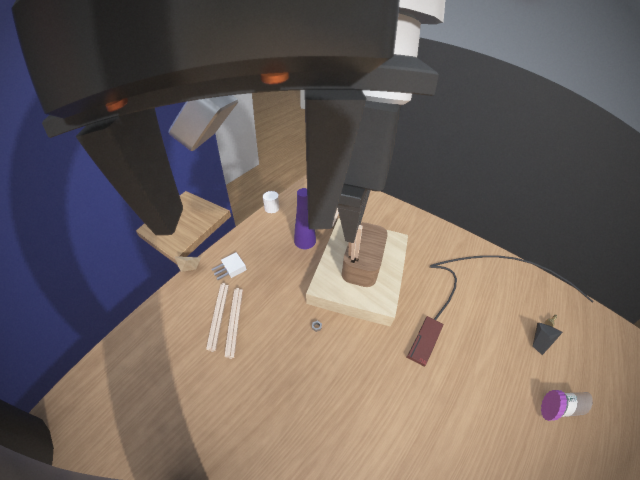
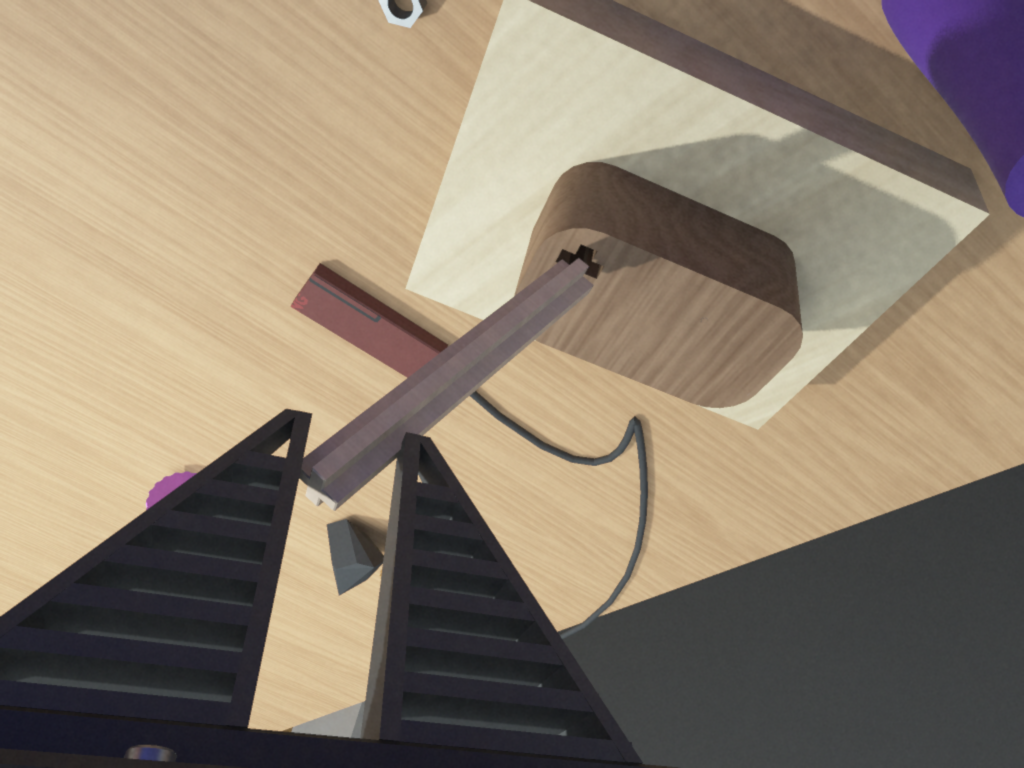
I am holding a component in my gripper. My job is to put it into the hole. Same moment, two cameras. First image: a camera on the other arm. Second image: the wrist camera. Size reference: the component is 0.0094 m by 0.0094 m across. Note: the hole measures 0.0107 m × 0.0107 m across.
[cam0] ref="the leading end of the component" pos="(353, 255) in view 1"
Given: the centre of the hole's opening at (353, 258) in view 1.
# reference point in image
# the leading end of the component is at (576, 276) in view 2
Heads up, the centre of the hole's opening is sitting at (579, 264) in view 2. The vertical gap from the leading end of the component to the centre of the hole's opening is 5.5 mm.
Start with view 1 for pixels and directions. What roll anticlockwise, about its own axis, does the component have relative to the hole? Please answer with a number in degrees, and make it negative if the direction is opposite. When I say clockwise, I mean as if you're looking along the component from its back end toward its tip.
0
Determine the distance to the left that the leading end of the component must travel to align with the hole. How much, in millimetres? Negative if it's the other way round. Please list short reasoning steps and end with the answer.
Tip at (353, 255), hole at (353, 258)
Gap along the axis ≈ 5.5 mm
Pushed straight in, it lands at (352, 259)
Its miss has a component of 0.7 px to the left
Scale that way ≈ 0.98 px/mm
Offset = 0.7 / 0.98 = 0.7 mm
Final answer: -0.7
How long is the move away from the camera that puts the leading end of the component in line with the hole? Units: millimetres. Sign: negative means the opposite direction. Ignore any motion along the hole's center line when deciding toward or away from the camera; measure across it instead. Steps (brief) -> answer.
View 1: tip at (353, 255), hole at (353, 258)
View 2: tip at (576, 276), hole at (579, 264)
Let g be the gap along the axis, d the offset away from view 1's camera, and s the offset to the right in view 1
s ≈ -0.7 mm
In view 1 it looks 3.2 mm out along the axis: 0.65 g + 0.76 d = 3.2
In view 2 it looks -0.3 mm across the axis (right is positive): 0.99 d - 0.15 s = -0.3
Solving: g = 5.4 mm, d = -0.4 mm
Final answer: +0.4
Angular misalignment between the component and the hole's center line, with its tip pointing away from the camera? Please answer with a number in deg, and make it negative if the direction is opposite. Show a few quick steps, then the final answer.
Tip at (353, 255)
30 mm back along its center line: (354, 246)
If it were straight, that would be at (356, 234)
The difference has a component of 10.2 px nearer to the camera
At about 0.79 px/mm, that's 10.2 / 0.79 = 12.9 mm
Its back end leans asin(12.9 / 30) = 25° that way, so its tip points further from the camera
Final answer: +25
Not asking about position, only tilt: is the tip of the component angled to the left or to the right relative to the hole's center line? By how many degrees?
Right, 1°
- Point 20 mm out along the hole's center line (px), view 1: (355, 245)
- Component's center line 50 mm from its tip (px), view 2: (435, 389)
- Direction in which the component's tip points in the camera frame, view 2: [0.58, -0.52, 0.63]
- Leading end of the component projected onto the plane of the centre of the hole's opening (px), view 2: (579, 261)
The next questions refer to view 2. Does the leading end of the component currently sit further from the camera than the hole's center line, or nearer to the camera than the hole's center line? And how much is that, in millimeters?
Nearer, 0.8 mm
